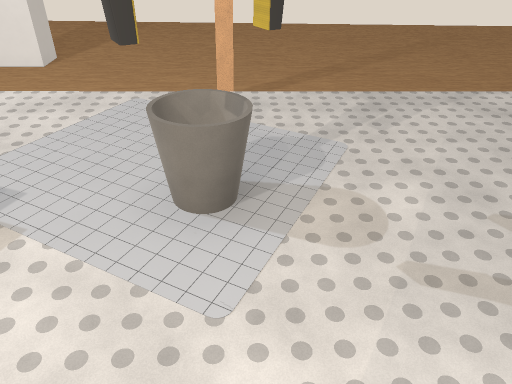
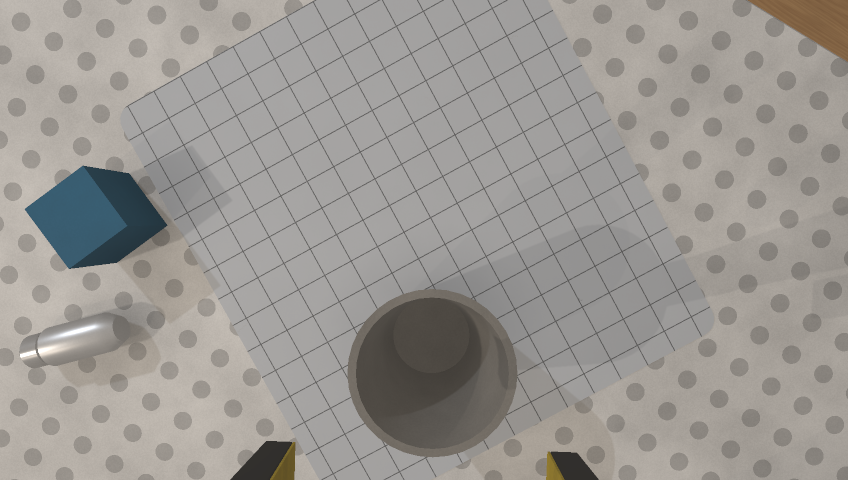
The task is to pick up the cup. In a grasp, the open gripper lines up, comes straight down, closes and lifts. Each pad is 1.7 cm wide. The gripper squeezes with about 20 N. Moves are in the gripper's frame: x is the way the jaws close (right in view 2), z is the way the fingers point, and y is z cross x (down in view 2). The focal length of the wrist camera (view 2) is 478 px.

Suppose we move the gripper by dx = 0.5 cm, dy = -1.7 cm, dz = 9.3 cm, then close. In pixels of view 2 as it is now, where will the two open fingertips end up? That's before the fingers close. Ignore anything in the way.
(357, 341) and (511, 347)

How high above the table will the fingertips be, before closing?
2.5 cm

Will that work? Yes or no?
Yes

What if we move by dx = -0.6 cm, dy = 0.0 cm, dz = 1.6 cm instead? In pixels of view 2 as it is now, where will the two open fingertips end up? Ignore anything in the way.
(290, 444) and (517, 452)

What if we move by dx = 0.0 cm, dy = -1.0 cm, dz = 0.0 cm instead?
(295, 436) and (547, 445)

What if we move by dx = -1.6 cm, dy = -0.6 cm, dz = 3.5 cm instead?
(278, 405) and (481, 412)

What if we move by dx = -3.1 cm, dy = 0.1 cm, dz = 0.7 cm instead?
(206, 457) and (445, 466)
